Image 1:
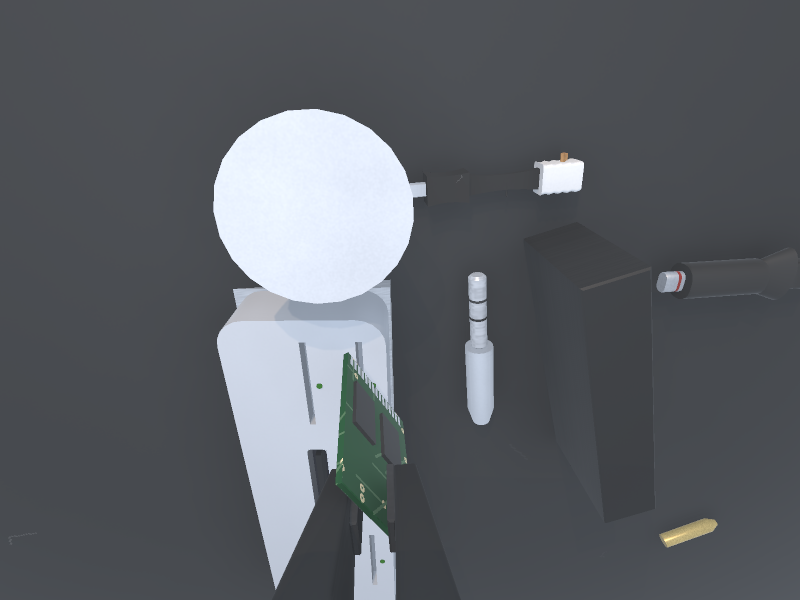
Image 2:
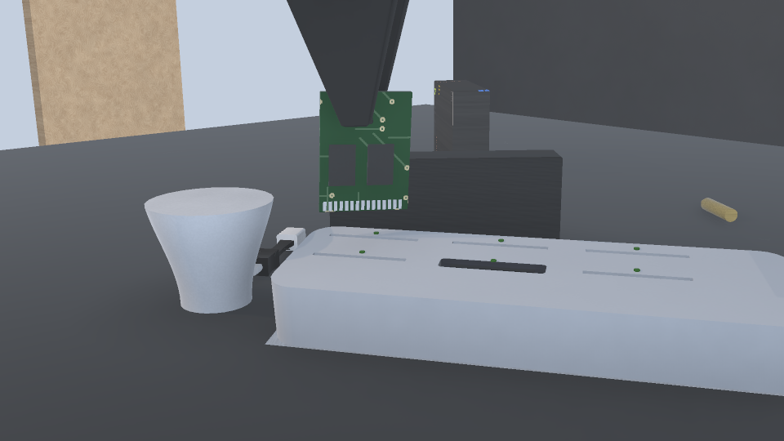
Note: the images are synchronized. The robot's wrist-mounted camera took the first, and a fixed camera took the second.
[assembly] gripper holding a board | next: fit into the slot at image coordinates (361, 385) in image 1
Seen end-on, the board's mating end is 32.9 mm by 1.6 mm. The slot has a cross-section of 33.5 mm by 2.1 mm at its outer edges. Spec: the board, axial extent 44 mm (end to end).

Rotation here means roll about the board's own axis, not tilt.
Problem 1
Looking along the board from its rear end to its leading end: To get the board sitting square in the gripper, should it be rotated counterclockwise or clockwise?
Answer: clockwise

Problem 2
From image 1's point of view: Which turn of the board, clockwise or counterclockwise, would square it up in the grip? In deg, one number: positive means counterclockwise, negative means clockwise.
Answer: -26

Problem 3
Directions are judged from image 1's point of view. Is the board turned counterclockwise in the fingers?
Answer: yes

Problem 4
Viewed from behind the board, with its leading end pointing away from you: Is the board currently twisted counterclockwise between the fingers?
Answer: yes
